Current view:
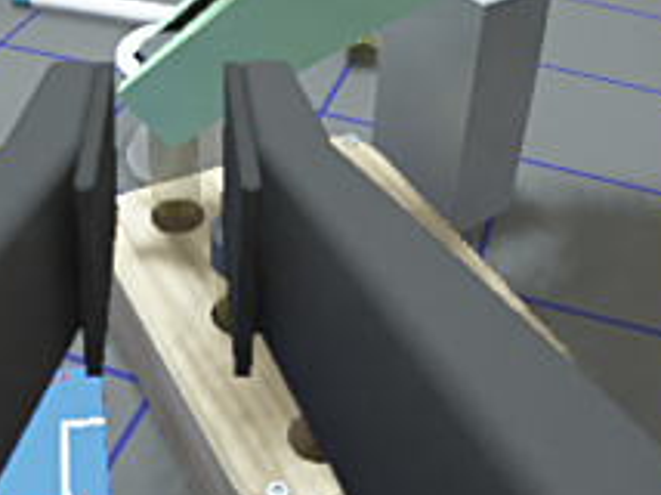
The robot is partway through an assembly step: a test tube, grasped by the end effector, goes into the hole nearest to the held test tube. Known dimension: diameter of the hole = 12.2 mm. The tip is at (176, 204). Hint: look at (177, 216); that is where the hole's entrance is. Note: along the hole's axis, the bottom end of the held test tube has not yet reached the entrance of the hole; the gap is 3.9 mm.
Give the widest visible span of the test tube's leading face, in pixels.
42

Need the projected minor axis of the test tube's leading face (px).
26

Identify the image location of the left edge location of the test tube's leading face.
(154, 205)

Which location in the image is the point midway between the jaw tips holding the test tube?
(152, 97)

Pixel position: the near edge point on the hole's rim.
(177, 234)

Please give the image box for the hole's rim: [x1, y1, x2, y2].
[149, 198, 204, 234]

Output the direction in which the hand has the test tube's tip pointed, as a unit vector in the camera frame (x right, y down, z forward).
[0.03, 0.80, 0.60]

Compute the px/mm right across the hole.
4.6

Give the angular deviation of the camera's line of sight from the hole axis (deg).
50

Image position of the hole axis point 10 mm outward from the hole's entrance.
(175, 179)

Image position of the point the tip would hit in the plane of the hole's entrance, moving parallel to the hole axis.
(176, 218)

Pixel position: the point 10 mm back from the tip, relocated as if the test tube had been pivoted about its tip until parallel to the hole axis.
(174, 167)

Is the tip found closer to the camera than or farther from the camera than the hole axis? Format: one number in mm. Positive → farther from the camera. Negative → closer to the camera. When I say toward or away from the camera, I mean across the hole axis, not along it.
-0.7
